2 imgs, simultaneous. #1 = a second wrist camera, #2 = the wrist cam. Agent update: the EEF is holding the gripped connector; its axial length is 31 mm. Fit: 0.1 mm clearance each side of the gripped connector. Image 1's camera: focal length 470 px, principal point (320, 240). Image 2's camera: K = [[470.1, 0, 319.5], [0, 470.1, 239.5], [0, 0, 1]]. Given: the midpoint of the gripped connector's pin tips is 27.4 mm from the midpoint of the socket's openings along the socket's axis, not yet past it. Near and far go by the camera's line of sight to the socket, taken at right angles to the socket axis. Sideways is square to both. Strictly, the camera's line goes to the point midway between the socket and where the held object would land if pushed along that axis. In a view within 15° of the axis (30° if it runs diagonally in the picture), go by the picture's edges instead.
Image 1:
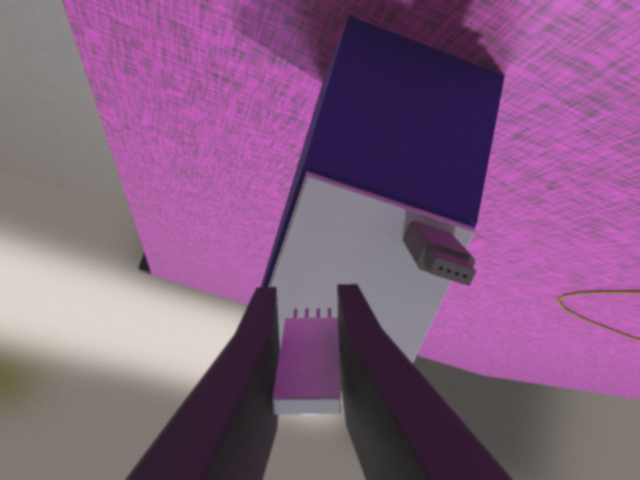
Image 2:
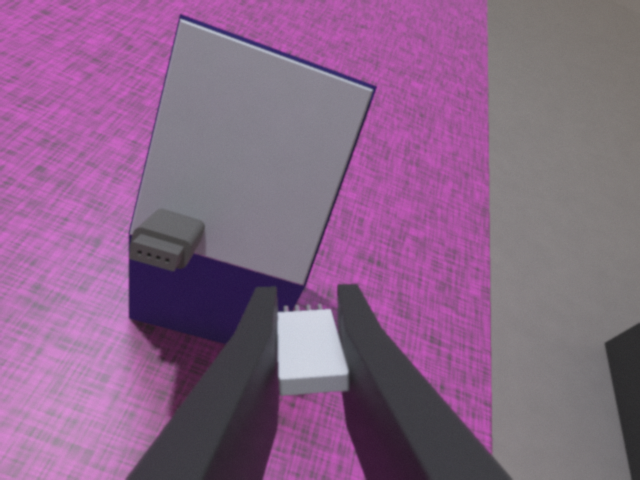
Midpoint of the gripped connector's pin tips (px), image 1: (312, 309)
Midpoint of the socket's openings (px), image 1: (453, 272)
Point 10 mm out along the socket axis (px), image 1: (464, 287)
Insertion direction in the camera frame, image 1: [-0.03, -0.33, 0.94]
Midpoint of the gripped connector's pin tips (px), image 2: (302, 306)
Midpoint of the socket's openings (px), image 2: (153, 256)
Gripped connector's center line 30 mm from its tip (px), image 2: (313, 380)
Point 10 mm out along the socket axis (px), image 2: (142, 269)
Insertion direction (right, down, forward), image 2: [-0.05, -0.30, 0.95]
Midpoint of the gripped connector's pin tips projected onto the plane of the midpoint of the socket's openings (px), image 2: (301, 263)
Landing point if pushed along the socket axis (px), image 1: (311, 264)
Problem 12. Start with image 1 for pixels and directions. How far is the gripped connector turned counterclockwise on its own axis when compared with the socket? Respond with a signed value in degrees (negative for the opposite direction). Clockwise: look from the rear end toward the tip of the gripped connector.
20
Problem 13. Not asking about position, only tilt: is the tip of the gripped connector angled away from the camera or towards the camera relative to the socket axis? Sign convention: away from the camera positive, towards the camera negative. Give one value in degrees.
-1
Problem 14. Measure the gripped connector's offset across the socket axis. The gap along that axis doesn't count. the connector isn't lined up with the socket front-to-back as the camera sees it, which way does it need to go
back, away from the camera
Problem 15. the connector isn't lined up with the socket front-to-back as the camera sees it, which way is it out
forward, toward the camera
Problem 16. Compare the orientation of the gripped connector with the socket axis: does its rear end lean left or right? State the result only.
Left
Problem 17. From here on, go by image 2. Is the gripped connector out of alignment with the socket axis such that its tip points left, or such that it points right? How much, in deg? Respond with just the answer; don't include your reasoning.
Left, 1 degree
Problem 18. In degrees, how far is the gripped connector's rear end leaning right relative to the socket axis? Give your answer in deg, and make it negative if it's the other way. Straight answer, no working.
1
